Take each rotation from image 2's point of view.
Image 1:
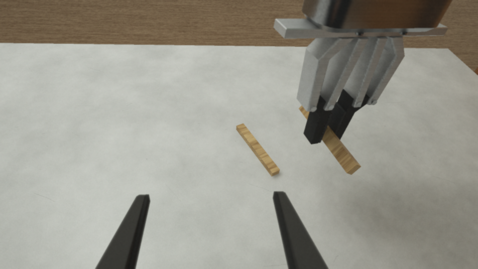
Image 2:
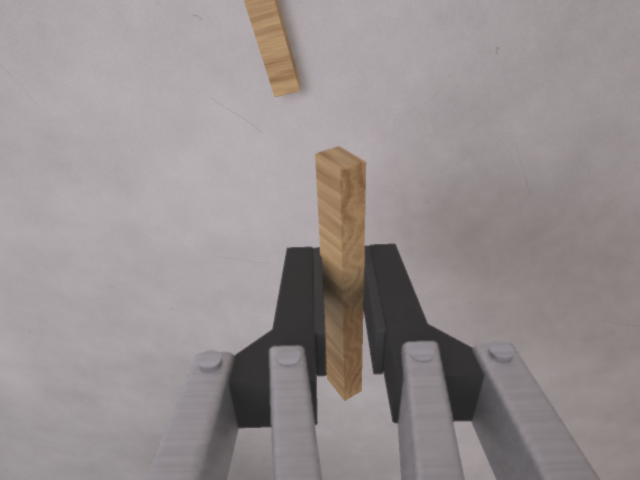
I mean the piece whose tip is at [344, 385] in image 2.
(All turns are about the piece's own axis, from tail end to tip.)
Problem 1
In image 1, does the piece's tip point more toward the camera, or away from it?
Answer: toward
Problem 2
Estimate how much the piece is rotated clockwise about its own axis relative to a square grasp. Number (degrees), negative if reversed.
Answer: -30.8
